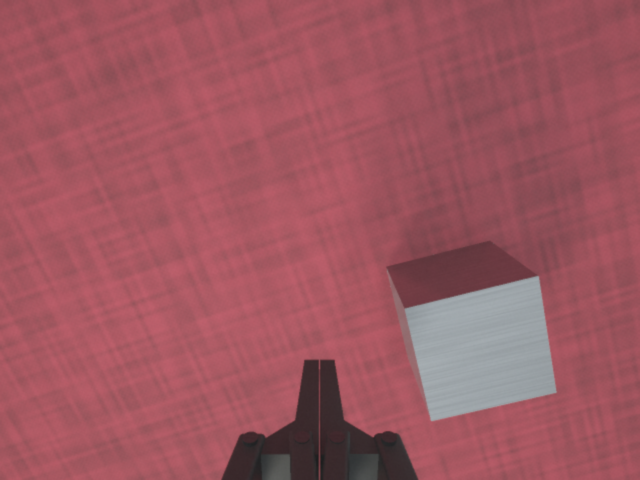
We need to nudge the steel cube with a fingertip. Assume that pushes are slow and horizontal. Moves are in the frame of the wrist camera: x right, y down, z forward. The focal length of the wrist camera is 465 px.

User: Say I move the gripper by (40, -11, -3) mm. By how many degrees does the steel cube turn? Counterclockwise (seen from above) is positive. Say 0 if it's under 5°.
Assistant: 0

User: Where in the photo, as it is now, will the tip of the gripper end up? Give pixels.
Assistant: (426, 347)

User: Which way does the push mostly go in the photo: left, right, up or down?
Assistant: right

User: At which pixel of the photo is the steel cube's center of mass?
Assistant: (462, 323)

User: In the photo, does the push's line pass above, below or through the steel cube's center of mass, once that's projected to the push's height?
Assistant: Through it
